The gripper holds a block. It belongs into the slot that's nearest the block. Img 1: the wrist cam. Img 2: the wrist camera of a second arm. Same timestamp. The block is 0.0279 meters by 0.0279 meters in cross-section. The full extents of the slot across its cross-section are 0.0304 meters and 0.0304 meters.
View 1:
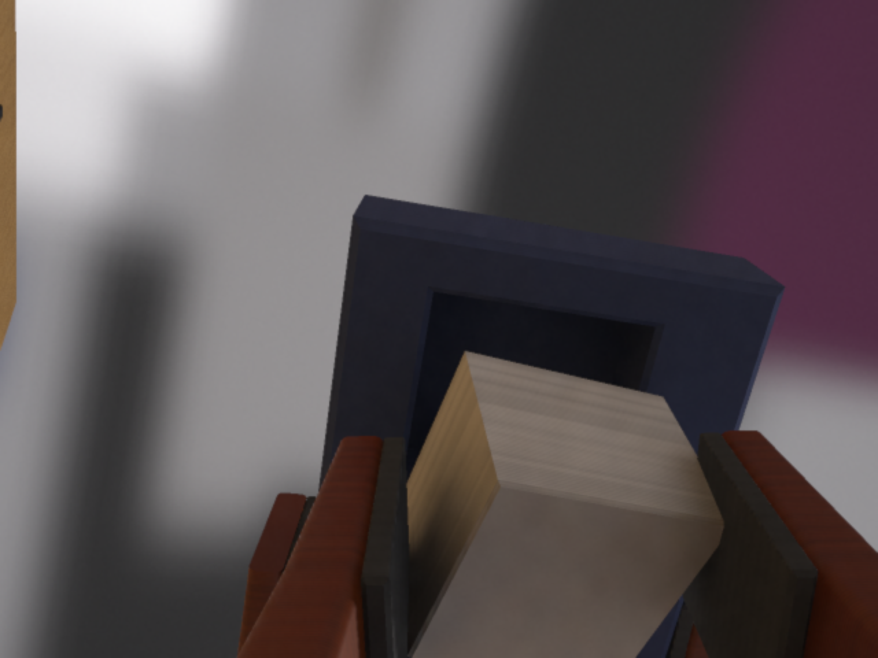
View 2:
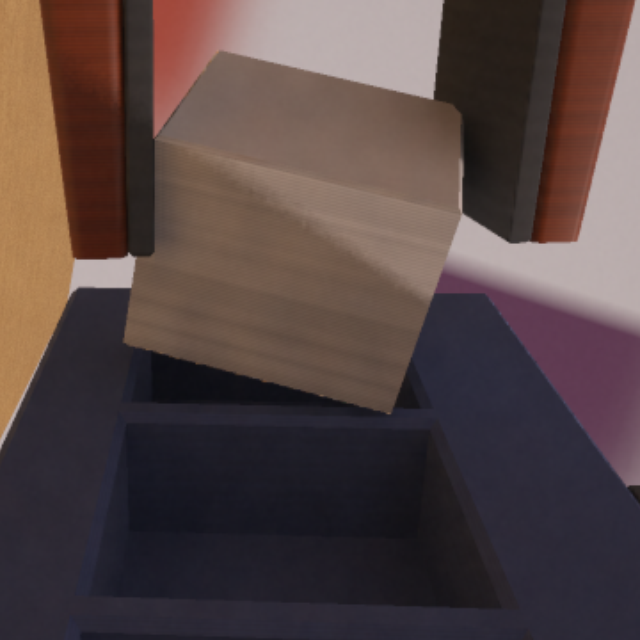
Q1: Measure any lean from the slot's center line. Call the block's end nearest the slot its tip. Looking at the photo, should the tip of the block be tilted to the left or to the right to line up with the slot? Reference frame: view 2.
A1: To the right.
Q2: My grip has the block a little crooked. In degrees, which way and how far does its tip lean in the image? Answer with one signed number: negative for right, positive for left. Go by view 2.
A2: 10°
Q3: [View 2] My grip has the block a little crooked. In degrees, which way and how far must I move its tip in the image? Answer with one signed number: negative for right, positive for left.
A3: -10°
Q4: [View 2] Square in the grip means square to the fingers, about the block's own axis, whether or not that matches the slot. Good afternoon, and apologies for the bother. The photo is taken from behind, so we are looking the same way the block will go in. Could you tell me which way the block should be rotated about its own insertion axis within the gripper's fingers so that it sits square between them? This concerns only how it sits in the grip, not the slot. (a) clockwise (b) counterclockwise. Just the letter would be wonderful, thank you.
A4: b
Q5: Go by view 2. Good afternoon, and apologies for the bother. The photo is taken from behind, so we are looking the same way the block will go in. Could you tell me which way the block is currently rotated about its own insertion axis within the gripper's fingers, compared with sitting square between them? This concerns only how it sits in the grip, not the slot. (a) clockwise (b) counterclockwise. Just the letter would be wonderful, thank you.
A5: a
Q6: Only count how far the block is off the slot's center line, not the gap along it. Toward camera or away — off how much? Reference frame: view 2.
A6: 3 mm toward the camera.
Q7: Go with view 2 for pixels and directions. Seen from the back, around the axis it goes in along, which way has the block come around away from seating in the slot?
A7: Clockwise
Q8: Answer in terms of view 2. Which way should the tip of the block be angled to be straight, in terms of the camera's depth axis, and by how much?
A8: Toward the camera, 12°
